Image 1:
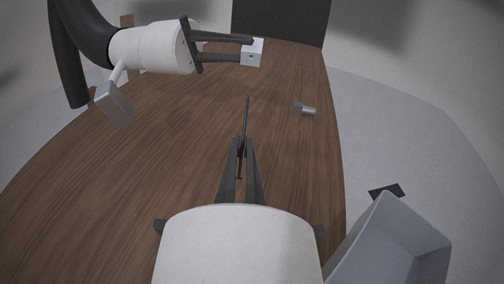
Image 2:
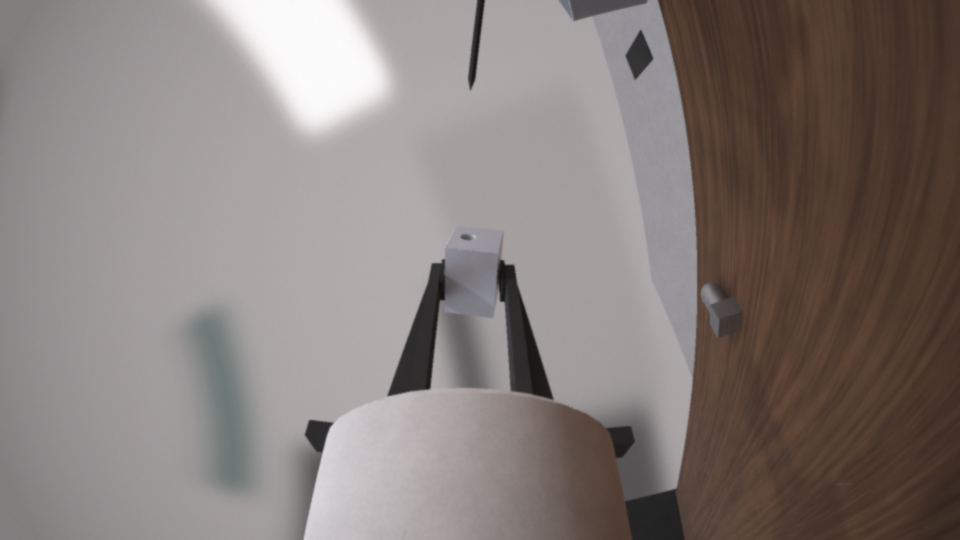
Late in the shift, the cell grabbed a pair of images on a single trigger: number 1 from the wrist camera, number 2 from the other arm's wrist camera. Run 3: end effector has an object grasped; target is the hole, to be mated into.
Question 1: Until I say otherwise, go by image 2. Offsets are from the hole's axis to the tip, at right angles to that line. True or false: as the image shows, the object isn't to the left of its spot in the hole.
False
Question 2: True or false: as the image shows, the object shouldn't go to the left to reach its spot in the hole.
True
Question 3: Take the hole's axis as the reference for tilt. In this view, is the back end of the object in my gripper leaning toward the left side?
No
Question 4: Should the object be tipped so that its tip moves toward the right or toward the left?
Its tip should move toward the right.
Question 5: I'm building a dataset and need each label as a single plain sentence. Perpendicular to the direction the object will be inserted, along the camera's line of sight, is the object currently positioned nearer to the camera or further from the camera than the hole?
It is positioned further from the camera.
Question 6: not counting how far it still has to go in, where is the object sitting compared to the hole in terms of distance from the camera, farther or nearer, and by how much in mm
farther, 5 mm
